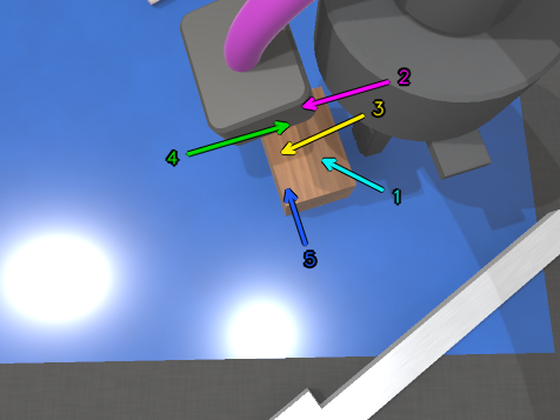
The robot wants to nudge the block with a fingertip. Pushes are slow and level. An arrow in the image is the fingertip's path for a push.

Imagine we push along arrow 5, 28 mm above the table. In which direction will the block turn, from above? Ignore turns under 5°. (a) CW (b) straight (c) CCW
a
